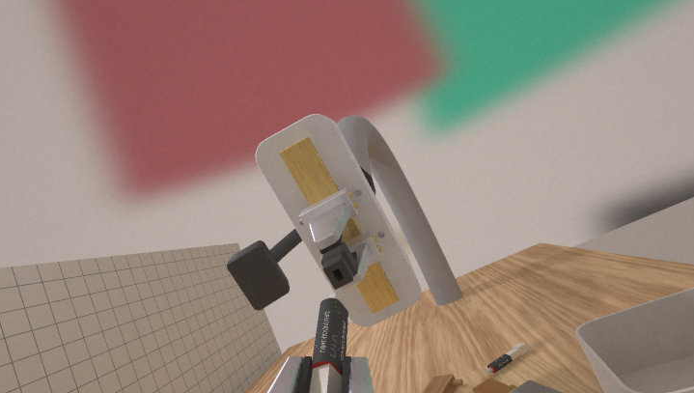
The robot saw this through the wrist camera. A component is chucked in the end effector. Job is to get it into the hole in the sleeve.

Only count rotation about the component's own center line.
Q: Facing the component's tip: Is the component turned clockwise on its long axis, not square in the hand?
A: yes
